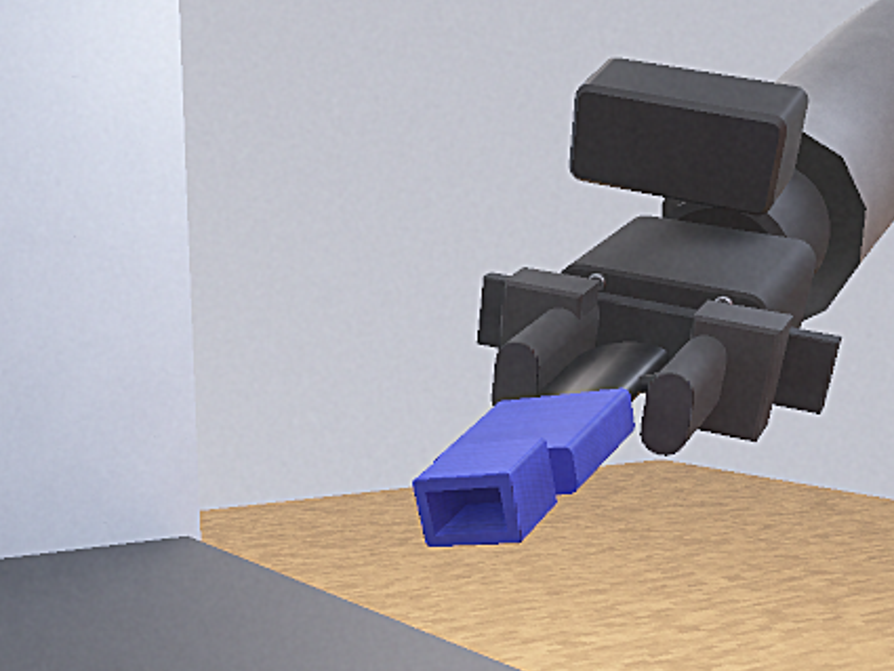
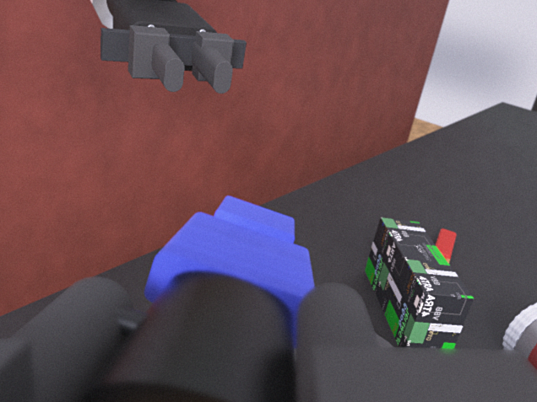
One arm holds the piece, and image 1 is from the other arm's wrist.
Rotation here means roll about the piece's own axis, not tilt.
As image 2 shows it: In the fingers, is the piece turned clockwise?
Yes
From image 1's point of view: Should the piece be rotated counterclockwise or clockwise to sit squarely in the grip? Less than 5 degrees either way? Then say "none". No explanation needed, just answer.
Clockwise
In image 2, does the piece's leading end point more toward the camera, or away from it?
Away
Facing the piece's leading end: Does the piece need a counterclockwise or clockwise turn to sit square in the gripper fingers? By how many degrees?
18 degrees clockwise
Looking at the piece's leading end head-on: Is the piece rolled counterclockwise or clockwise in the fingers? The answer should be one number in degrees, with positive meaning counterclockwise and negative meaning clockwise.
+18
